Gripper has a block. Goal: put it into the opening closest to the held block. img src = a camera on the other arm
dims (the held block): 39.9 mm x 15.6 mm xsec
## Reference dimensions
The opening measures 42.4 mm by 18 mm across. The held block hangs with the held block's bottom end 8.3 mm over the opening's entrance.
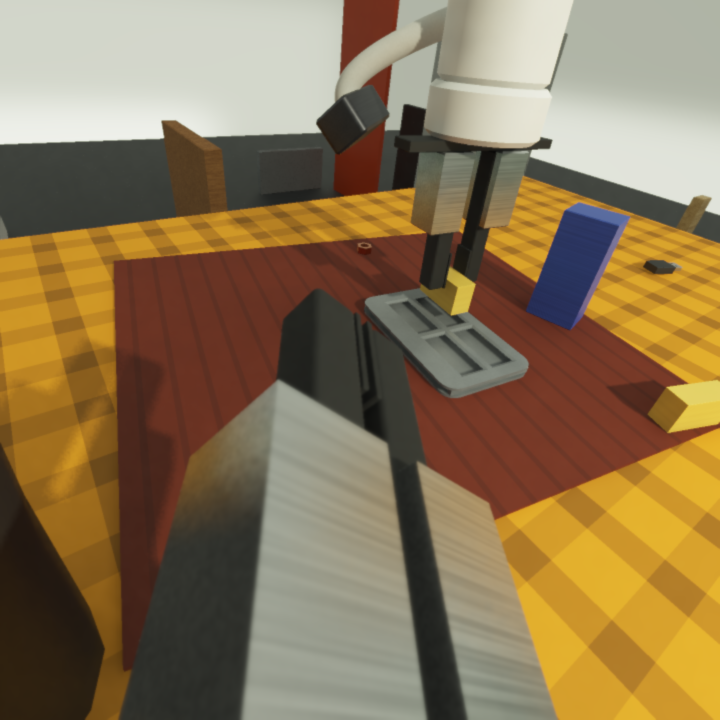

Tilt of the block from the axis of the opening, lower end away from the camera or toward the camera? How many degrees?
0 degrees
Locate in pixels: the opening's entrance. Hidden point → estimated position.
[439, 309]
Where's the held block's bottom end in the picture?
[443, 300]
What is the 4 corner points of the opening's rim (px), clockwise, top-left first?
[415, 297], [433, 294], [466, 321], [446, 325]
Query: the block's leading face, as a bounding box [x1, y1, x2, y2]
[419, 286, 467, 315]
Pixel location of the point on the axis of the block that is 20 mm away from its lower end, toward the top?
[448, 276]
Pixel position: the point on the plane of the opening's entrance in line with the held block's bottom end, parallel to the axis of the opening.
[440, 309]
